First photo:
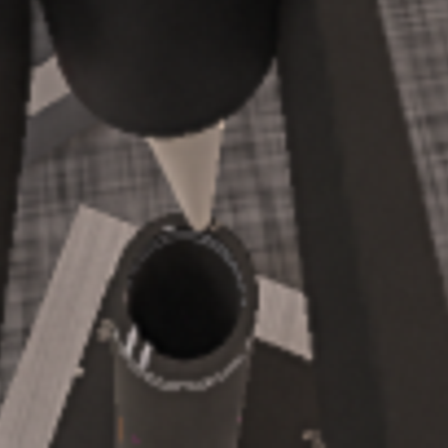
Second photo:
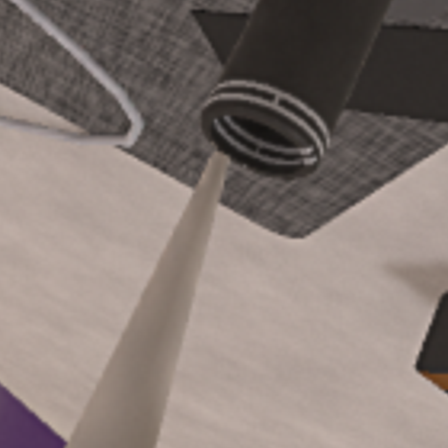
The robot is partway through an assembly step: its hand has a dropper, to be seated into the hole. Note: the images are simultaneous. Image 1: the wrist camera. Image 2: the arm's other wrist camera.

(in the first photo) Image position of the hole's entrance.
[185, 291]

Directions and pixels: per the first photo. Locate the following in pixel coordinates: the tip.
[199, 217]

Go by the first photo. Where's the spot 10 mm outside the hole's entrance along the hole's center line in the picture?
[187, 252]

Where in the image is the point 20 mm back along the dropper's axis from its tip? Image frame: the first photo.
[187, 138]

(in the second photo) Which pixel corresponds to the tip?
[220, 156]

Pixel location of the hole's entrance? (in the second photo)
[256, 146]

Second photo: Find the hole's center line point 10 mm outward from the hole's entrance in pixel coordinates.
[218, 225]

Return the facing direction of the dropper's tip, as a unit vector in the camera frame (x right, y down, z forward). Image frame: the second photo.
[0.36, -0.87, 0.34]

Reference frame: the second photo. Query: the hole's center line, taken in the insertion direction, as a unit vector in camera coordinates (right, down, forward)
[0.44, -0.84, 0.32]

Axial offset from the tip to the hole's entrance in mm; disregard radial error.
0 mm

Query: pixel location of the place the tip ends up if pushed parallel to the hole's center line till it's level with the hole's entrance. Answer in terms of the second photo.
[222, 153]

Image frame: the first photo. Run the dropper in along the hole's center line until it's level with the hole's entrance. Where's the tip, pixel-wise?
[199, 219]

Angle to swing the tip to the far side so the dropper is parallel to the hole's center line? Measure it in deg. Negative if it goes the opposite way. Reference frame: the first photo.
-2

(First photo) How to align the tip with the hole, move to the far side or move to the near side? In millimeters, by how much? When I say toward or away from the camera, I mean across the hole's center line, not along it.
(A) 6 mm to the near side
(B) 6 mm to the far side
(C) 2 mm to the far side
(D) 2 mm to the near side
A

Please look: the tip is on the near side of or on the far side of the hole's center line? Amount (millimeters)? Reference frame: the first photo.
6 mm to the far side

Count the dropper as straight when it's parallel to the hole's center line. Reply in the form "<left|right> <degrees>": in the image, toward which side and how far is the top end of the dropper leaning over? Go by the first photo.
left 4

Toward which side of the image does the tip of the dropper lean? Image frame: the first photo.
Right

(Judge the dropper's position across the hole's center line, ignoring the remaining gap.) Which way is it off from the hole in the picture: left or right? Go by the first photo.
Right

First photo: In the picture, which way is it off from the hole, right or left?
right
